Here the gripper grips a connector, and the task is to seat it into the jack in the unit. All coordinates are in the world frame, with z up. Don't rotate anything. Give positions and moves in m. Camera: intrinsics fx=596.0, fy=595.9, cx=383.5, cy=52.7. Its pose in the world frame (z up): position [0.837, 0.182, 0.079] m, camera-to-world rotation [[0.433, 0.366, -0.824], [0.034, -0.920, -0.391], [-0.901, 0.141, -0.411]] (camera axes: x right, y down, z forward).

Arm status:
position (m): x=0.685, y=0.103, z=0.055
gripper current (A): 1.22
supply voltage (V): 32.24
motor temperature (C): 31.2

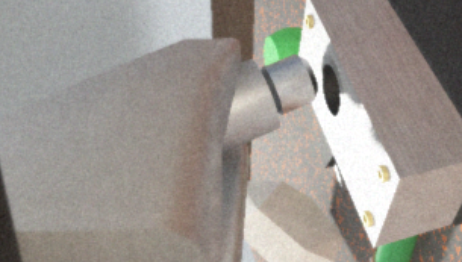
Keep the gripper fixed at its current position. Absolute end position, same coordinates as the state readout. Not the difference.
x=0.685, y=0.103, z=0.055
